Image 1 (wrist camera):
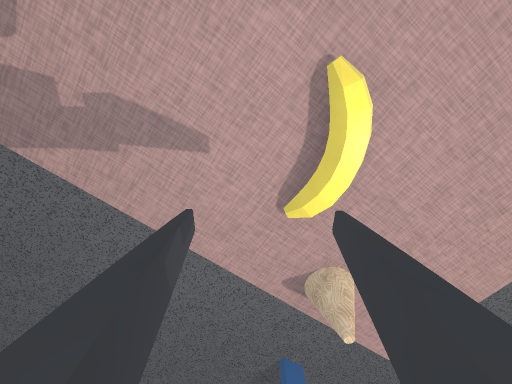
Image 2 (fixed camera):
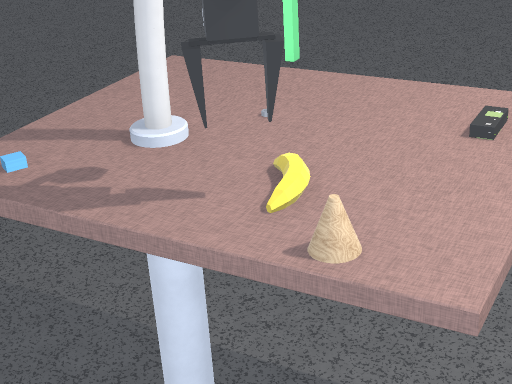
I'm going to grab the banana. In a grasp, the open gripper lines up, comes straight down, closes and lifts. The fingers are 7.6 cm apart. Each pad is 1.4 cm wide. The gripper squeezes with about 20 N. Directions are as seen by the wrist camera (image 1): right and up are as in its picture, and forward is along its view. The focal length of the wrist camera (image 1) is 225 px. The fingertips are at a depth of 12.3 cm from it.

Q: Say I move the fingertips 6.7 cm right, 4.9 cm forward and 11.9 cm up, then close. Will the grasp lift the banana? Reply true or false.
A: false

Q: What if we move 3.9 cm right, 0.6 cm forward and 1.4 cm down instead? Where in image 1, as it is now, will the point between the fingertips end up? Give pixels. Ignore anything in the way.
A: [332, 243]

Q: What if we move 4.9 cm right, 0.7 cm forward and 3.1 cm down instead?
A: [348, 272]

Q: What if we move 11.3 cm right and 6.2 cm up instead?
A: [471, 106]

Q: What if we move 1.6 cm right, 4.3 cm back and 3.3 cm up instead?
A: [313, 140]
